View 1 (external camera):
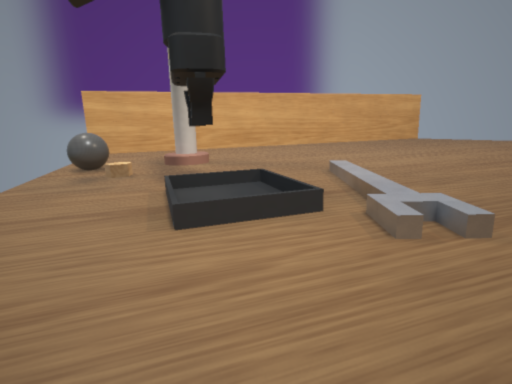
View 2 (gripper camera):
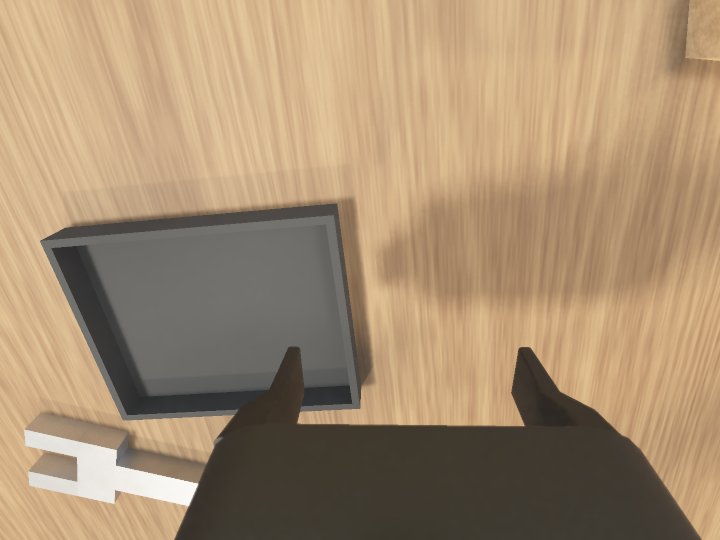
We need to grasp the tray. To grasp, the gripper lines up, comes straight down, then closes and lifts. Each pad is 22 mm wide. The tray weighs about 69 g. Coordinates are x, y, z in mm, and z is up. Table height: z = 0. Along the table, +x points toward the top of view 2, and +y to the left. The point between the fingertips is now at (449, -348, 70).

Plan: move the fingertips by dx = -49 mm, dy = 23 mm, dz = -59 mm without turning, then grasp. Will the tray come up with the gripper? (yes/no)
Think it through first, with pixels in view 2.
Open fingertips: (284, 370) and (426, 371)
Their height above the table: 11 mm
Way in: clear.
The fingers overlap it by 7 mm from their tips.
Width at the pads: 5 mm
Once gripped, the pads press on it head-on.
Weight: about 69 g
Center of mass: (222, 318), 77 mm horizontally from the middle of where it's gripped
The pads can hold that.
Answer: yes
